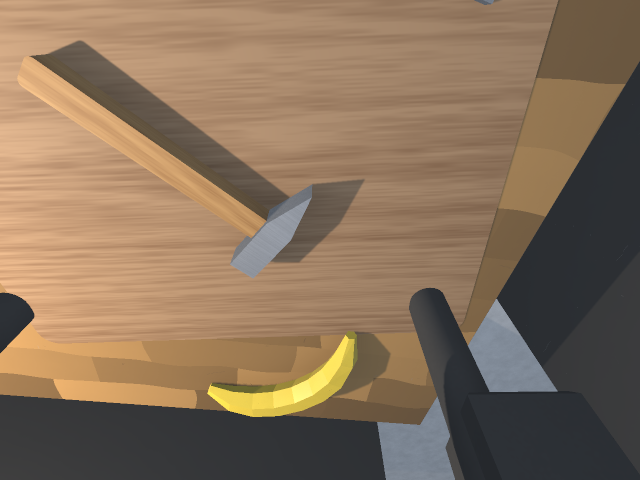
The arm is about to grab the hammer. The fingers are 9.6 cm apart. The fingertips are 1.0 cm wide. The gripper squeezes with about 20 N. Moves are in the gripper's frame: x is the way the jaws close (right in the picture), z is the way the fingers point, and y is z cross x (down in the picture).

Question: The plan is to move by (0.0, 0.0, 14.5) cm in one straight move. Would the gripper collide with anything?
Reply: No

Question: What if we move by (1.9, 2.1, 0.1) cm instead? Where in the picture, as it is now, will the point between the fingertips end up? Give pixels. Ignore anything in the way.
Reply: (300, 353)

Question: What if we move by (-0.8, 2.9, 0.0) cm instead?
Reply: (209, 375)

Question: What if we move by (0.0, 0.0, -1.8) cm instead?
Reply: (199, 368)

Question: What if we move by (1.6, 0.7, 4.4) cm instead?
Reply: (295, 236)

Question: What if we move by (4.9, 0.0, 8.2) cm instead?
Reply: (370, 177)

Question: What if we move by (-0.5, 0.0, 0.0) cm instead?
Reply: (202, 305)

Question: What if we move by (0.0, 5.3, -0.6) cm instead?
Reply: (244, 436)
